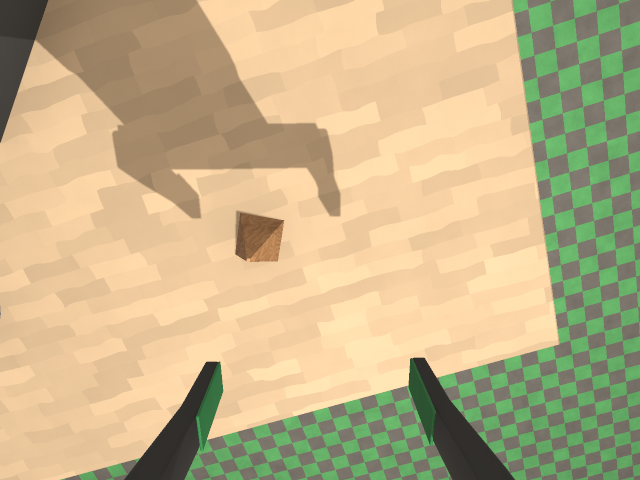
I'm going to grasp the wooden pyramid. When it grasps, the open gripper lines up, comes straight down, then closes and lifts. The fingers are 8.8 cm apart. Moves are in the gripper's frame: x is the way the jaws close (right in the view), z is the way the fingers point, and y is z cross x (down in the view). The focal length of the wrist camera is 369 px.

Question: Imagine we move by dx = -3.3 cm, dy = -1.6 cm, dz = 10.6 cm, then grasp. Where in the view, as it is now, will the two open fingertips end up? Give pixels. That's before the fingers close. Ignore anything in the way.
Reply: [209, 264] and [329, 262]

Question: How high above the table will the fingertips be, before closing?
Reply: 2.8 cm

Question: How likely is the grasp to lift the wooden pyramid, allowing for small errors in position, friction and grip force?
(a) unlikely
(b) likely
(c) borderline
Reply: b
